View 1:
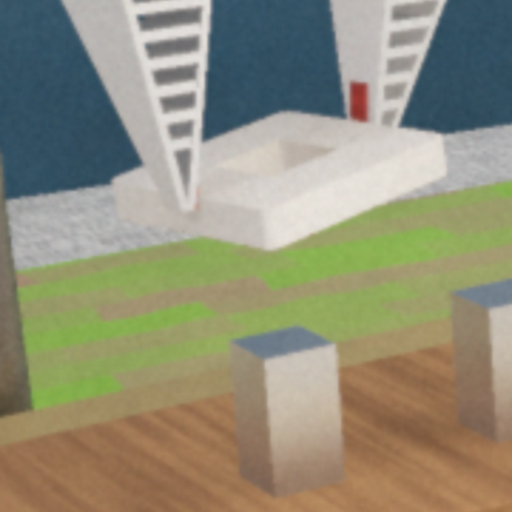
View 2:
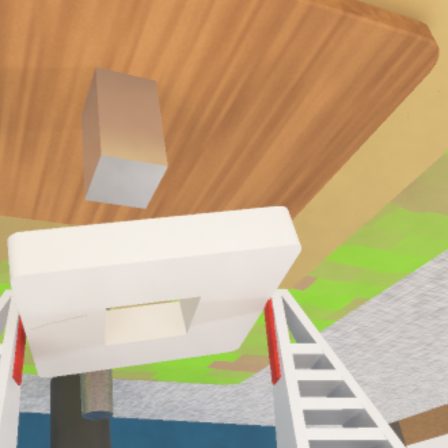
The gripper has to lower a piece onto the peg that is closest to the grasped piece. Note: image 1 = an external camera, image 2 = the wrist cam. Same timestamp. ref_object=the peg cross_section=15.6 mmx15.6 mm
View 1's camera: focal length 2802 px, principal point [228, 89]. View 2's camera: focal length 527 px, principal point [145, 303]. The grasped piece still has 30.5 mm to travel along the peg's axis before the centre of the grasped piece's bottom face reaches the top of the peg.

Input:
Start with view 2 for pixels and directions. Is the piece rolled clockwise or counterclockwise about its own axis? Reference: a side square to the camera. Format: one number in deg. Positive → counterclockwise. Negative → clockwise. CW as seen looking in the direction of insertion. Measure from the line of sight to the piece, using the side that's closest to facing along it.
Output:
-9.7
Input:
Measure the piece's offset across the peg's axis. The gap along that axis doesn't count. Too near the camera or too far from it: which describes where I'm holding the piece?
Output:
Too near the camera.
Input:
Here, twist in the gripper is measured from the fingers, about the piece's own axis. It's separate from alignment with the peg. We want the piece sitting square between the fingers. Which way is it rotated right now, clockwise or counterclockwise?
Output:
Right now it's rotated clockwise, by 4.9°.
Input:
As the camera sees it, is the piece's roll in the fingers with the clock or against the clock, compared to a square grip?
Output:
with the clock
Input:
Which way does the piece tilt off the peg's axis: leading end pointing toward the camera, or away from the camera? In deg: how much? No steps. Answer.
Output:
toward, 2.0°
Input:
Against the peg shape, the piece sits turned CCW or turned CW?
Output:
CCW
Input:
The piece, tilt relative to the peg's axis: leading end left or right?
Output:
left
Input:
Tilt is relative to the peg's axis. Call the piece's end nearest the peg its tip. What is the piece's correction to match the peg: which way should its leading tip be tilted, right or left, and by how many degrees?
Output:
Right, 5.1 degrees
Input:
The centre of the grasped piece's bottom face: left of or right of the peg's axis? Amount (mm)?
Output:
right, 2 mm
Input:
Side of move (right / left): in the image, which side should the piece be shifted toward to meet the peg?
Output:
Left
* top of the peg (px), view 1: [282, 342]
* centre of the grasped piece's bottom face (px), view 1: [282, 196]
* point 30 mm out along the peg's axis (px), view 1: [271, 194]
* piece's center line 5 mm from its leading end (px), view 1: [277, 172]
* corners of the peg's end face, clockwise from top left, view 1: [229, 340], [298, 325], [335, 343], [264, 359]
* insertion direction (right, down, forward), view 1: [0.07, 0.97, 0.21]
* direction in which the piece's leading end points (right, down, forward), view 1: [0.16, 0.95, 0.25]
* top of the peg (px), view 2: [125, 183]
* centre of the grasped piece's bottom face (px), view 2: [142, 286]
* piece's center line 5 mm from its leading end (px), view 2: [147, 309]
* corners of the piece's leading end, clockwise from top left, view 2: [5, 232], [291, 203], [229, 321], [36, 346]
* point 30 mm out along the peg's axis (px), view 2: [135, 296]
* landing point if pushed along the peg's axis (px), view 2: [131, 169]
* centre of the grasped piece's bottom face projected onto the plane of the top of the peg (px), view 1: [293, 348]
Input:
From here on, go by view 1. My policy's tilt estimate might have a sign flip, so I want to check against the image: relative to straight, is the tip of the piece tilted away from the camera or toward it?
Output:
The tip is tilted away from the camera.
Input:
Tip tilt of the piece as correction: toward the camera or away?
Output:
As correction, the tip should be tilted 2.4° toward the camera.
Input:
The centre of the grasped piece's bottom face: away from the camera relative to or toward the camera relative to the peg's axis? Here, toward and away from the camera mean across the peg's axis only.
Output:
toward
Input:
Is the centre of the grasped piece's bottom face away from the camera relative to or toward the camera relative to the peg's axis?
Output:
toward
